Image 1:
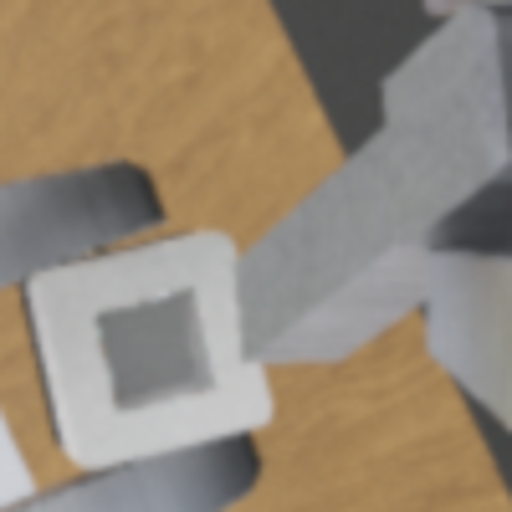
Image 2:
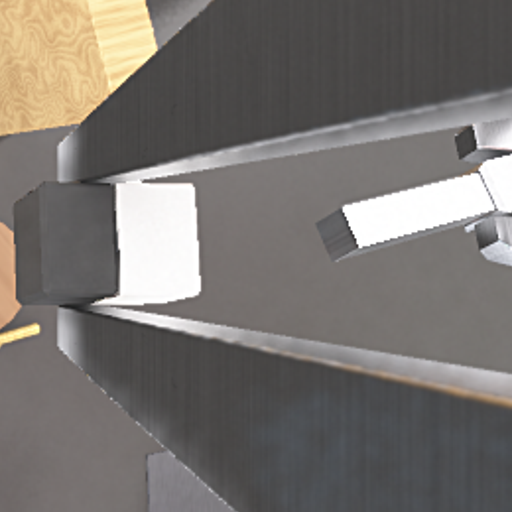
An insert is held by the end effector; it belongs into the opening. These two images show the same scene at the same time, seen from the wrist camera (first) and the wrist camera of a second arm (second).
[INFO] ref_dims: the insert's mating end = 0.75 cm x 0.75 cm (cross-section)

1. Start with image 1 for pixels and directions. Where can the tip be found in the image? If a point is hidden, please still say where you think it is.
x=286, y=312
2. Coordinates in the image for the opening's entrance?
x=156, y=350
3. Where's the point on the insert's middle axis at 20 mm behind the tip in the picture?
x=377, y=239
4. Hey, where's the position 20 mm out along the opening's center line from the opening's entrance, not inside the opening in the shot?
x=190, y=362
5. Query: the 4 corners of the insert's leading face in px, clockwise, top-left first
x=233, y=263, x=330, y=261, x=340, y=360, x=242, y=363
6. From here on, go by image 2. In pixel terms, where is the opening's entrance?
x=175, y=246
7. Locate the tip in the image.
x=336, y=235
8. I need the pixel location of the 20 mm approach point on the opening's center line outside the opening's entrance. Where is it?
x=288, y=246
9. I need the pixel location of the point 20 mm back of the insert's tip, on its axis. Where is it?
x=414, y=214
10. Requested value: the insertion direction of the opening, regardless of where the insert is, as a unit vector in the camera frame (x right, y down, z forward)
[-0.95, 0.00, -0.31]
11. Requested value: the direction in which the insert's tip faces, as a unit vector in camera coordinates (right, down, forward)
[-0.84, 0.20, -0.51]
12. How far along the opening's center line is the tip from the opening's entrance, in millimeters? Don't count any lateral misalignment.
33.0 mm
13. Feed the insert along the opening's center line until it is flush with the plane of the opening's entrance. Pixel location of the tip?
x=159, y=234
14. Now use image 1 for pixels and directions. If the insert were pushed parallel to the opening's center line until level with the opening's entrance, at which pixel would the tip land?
x=218, y=300
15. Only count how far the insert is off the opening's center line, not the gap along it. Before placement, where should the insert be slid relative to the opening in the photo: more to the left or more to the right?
It should be slid more to the left.
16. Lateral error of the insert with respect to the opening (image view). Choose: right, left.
Right
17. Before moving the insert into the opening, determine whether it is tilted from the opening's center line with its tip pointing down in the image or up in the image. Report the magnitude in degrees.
Down, 16°
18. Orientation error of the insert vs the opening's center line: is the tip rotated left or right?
Left
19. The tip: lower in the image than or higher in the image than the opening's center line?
Higher
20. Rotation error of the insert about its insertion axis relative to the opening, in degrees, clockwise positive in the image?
+12
